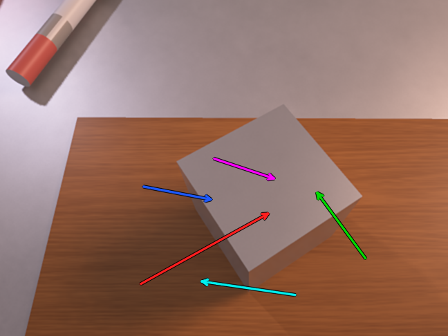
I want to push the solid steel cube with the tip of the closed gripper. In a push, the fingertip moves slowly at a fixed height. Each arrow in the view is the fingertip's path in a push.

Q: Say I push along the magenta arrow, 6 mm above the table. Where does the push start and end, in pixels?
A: From [214, 158] to [273, 178]

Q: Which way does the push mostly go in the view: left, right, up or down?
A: right

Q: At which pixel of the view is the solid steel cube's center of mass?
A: [265, 204]

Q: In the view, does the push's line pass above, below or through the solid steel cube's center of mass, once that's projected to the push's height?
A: Above it

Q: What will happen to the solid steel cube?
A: It slides, and turns clockwise by about 30° (seen from above).
